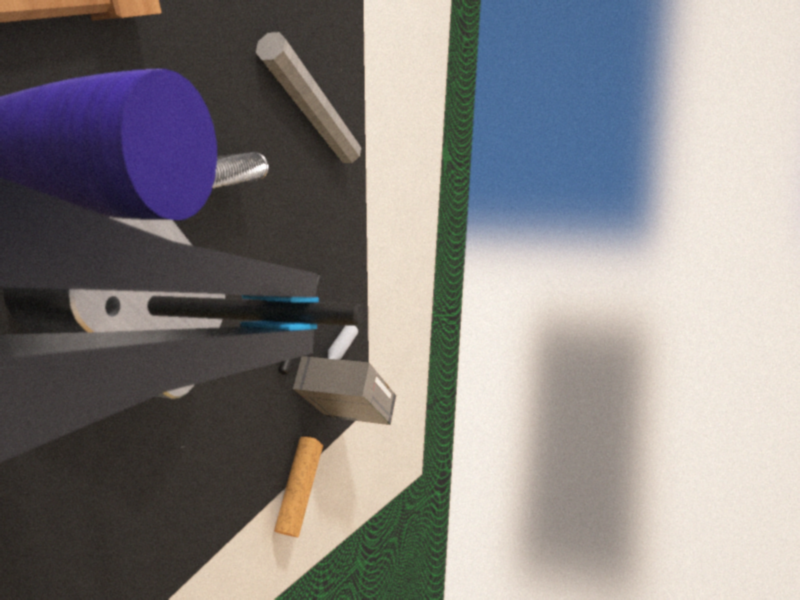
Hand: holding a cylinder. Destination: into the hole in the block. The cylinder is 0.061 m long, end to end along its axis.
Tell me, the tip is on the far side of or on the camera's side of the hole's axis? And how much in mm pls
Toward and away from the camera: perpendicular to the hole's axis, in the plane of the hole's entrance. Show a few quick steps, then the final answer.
Tip at (152, 305), hole at (112, 306)
Gap along the axis ≈ 12.5 mm
Pushed straight in, it lands at (115, 303)
Its miss has a component of 2.6 px away from the camera
Scale that way ≈ 2.58 px/mm
Offset = 2.6 / 2.58 = 1.0 mm
Final answer: far side, 1.0 mm

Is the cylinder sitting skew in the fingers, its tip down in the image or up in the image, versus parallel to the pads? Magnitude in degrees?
down, 1°

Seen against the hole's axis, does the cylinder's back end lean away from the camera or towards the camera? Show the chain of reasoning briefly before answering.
If it were straight, the cylinder would be seen about 51° from end-on
It's seen about 53° from end-on
Its back end leans 53 - 51 = 2° away from the camera, so its tip points towards the camera
Final answer: away

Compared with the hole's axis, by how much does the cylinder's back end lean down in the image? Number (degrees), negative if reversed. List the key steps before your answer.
Tip at (152, 305)
50 mm back along its center line: (317, 313)
If it were straight, that would be at (315, 317)
The difference has a component of 4.5 px up in the image
At about 3.91 px/mm, that's 4.5 / 3.91 = 1.2 mm
Its back end leans asin(1.2 / 50) = 1° that way, so its tip points down in the image
Final answer: -1
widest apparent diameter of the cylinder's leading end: 16 px
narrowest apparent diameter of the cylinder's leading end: 10 px
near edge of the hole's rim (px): (105, 305)
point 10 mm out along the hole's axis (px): (142, 308)
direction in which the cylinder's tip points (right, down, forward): [-0.96, -0.04, 0.28]
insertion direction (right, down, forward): [-0.95, -0.06, 0.31]
